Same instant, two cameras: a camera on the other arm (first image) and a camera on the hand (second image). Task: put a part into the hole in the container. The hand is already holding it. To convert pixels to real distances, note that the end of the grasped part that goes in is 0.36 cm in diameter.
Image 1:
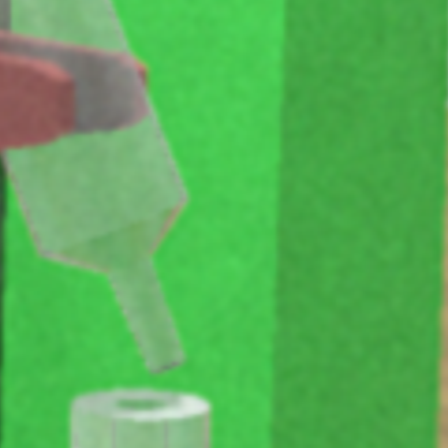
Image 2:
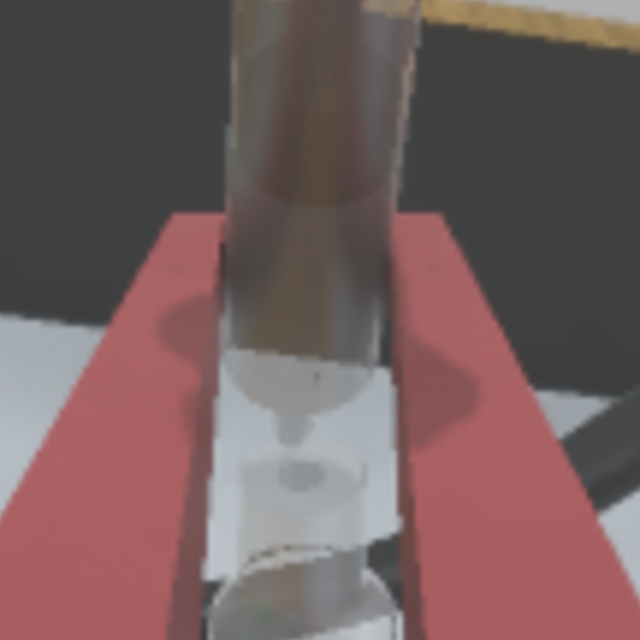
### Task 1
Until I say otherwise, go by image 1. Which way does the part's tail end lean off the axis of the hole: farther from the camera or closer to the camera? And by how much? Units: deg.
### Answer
farther, 5°
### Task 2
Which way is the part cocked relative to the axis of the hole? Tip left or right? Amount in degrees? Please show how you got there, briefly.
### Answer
Tip at (167, 367)
20 mm back along its center line: (71, 116)
If it were straight, that would be at (163, 100)
The difference has a component of 92.6 px left
At about 12.86 px/mm, that's 92.6 / 12.86 = 7.2 mm
Its tail end leans asin(7.2 / 20) = 21° that way, so its tip points right
Answer: right, 21°
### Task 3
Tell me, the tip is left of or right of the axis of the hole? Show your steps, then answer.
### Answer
Tip at (167, 367), hole at (140, 404)
Gap along the axis ≈ 2.8 mm
Pushed straight in, it lands at (168, 405)
Its miss has a component of 28.2 px right
Scale that way ≈ 13.23 px/mm
Offset = 28.2 / 13.23 = 2.1 mm
Answer: right
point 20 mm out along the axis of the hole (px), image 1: (136, 136)
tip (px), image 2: (292, 432)
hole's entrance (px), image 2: (302, 475)
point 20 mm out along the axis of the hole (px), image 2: (301, 254)
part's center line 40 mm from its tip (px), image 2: (321, 85)
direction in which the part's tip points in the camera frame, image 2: [-0.06, 0.78, 0.63]
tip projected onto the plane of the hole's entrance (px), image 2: (292, 461)
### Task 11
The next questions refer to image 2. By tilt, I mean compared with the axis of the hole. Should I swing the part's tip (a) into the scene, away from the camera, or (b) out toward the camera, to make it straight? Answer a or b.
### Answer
b
